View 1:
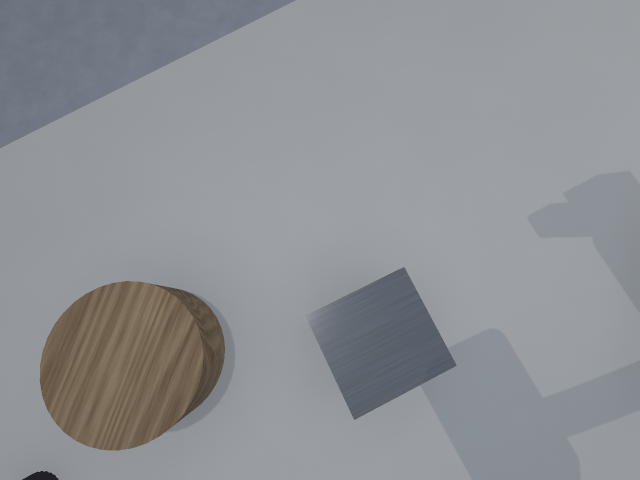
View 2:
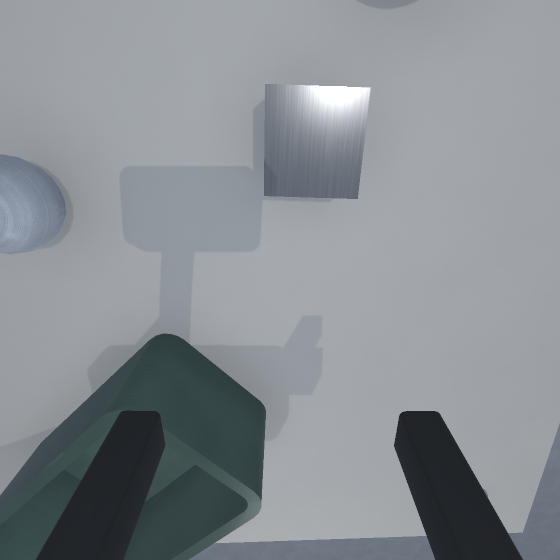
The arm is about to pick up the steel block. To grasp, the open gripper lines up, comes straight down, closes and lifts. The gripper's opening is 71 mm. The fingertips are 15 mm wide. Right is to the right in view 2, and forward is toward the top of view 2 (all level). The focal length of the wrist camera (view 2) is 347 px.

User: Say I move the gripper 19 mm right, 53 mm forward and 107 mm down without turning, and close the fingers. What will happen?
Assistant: It's held firmly, and lifts cleanly.

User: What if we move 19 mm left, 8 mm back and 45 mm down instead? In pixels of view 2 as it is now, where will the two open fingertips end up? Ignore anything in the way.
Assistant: [154, 361] and [317, 362]

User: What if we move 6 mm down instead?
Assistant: [169, 414] and [390, 415]

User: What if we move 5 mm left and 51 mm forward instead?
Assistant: [115, 272] and [401, 273]

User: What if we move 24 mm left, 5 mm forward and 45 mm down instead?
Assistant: [137, 335] and [306, 336]

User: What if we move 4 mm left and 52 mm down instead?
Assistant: [191, 336] and [351, 337]

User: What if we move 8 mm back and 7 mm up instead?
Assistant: [159, 466] and [399, 467]

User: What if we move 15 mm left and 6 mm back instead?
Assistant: [116, 443] and [343, 443]

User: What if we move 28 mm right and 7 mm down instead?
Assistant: [255, 413] and [475, 413]
